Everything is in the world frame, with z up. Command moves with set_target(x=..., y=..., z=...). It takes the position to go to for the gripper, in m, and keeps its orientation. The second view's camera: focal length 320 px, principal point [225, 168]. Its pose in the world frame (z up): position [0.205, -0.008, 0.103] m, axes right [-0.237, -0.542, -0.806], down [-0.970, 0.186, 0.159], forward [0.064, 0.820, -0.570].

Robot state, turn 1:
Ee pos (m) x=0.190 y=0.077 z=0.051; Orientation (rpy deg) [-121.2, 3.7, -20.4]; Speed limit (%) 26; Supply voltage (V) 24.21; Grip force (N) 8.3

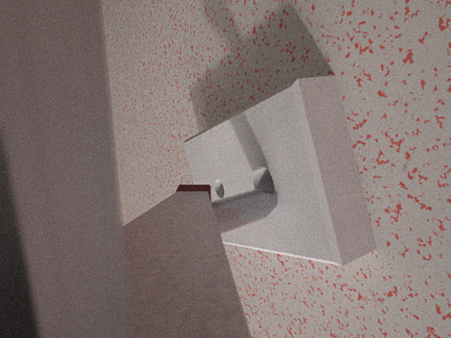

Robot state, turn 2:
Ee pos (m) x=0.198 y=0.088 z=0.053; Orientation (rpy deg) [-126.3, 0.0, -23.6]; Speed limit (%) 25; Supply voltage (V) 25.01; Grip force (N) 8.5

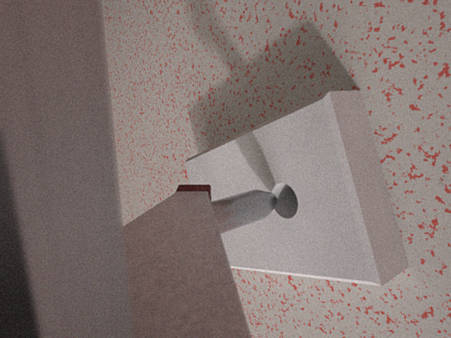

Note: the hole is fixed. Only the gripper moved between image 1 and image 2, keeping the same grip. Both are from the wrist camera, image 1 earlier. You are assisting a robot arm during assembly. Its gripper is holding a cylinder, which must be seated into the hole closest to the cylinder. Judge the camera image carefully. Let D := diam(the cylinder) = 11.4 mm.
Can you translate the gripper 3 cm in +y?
set_target(x=0.198, y=0.118, z=0.053)
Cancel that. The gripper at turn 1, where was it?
x=0.190 y=0.077 z=0.051
